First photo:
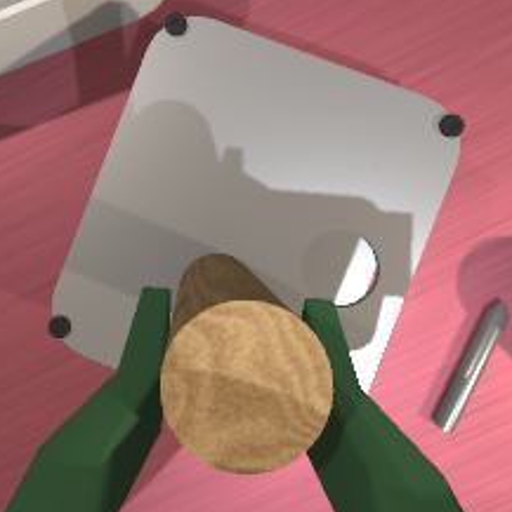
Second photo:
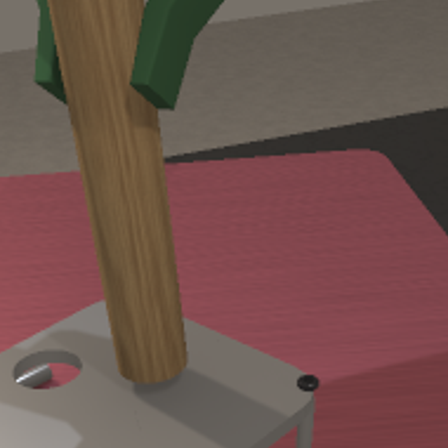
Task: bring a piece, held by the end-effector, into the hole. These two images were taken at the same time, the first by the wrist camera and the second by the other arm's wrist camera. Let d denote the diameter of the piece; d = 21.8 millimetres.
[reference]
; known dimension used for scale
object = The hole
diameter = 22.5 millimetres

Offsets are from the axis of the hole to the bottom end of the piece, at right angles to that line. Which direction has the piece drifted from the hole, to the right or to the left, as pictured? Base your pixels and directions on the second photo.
It has drifted to the right.

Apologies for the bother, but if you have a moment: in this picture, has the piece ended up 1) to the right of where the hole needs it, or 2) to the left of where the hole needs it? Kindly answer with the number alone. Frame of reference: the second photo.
1

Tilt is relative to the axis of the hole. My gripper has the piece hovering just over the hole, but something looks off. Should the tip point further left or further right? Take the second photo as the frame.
Further left.

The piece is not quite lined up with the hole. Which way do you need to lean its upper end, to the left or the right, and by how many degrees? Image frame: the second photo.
To the right, 4°

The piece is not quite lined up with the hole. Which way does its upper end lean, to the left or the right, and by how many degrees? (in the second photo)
To the left, 4°

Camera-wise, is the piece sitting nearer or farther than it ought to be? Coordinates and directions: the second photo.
nearer

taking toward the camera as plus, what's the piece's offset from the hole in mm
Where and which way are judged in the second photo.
+12.6 mm
